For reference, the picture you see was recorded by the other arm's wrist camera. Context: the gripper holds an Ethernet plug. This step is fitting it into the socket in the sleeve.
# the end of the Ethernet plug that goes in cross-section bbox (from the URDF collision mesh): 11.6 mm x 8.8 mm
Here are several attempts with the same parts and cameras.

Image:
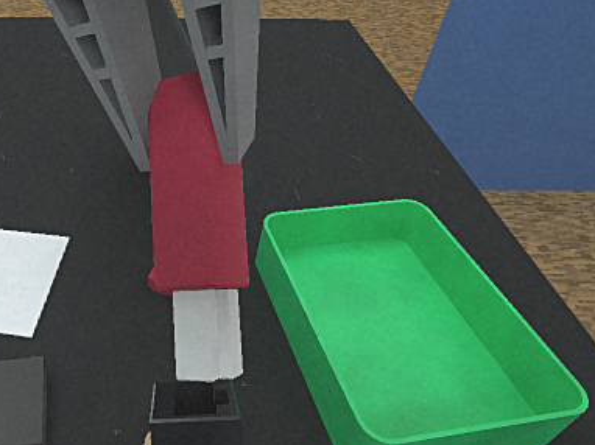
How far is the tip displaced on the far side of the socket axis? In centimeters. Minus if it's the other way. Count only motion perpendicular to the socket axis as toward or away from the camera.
0.2
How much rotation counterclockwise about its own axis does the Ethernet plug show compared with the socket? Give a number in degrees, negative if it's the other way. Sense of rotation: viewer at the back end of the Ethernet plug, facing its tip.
-24
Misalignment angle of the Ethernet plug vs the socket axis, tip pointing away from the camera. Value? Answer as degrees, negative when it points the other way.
-13
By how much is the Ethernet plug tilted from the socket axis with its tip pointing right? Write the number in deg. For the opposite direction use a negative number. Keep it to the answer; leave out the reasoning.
-1

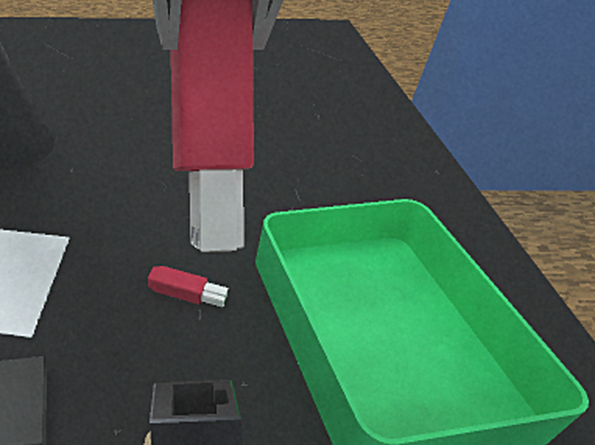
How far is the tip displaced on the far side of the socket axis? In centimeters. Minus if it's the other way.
1.4
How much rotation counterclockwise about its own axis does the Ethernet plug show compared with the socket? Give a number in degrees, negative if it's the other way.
8
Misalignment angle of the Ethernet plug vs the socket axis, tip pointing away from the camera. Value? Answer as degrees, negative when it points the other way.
-1
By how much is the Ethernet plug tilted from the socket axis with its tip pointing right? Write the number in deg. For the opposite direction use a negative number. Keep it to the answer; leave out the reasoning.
-3
